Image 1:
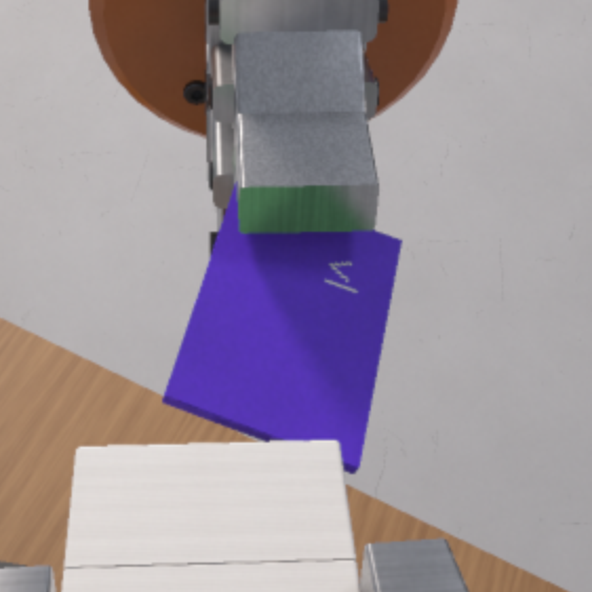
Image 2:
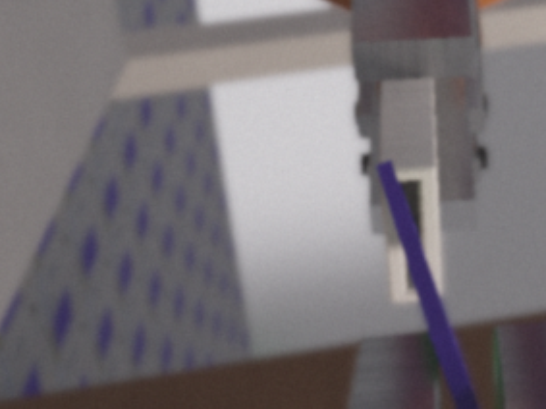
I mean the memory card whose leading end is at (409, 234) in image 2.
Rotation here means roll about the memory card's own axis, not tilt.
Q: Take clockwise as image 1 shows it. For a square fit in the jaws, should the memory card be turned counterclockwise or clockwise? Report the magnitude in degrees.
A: Counterclockwise, 14°
